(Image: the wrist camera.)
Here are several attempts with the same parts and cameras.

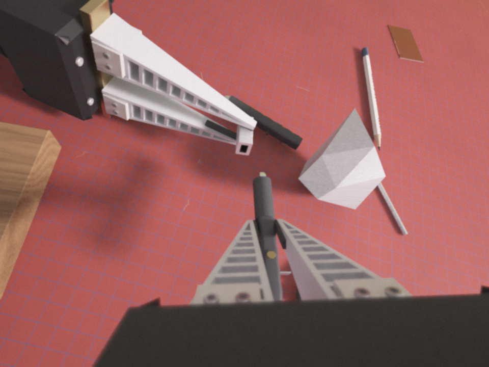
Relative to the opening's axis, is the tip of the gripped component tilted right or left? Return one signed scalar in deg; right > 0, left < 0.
-4.4
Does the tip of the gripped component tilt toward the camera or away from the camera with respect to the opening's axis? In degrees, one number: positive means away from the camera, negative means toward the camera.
3.3
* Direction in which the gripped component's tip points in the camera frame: [-0.04, -0.85, 0.52]

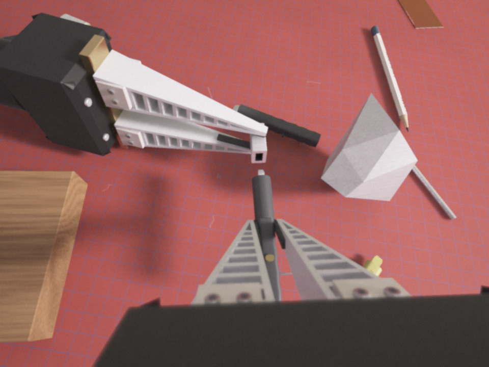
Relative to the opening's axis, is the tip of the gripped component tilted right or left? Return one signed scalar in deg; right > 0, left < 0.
-0.3
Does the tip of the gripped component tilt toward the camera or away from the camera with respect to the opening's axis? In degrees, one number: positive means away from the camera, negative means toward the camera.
-5.0
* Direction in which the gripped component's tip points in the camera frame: [-0.06, -0.91, 0.41]

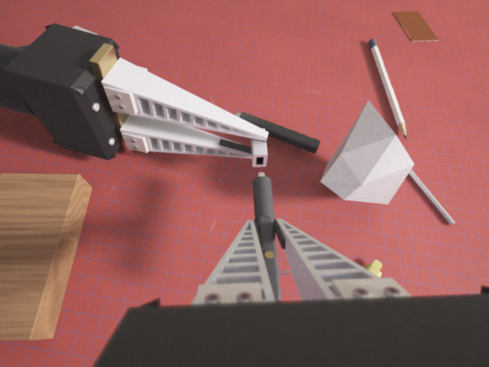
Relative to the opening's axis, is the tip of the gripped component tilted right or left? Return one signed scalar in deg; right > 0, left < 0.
0.0
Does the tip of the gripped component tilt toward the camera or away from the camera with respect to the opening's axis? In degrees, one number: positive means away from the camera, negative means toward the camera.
0.0
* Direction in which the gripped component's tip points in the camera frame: [-0.04, -0.85, 0.52]

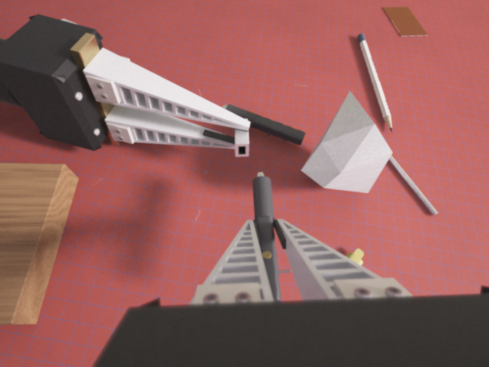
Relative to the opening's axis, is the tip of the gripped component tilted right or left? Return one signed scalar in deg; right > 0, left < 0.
0.0
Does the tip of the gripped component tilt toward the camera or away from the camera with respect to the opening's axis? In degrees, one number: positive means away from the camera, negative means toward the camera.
0.0
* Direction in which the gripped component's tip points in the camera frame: [-0.04, -0.85, 0.52]

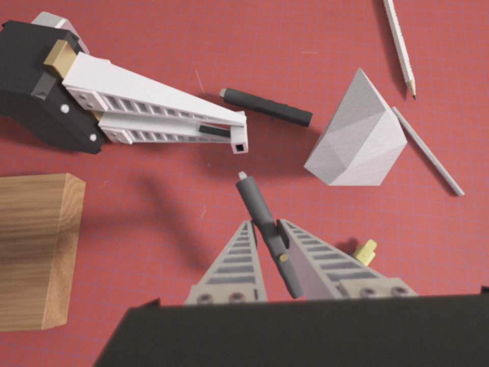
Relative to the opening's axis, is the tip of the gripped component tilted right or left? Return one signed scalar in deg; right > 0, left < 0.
-22.4
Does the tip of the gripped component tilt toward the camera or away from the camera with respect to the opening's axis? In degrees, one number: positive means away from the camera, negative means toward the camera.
-11.3
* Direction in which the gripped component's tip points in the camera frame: [-0.43, -0.88, 0.18]

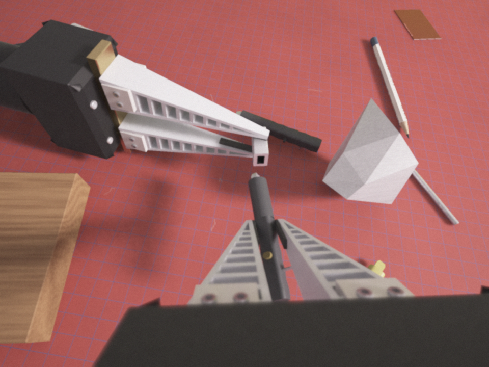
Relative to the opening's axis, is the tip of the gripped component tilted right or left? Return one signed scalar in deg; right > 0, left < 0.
-5.6
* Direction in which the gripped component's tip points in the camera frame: [-0.13, -0.84, 0.53]
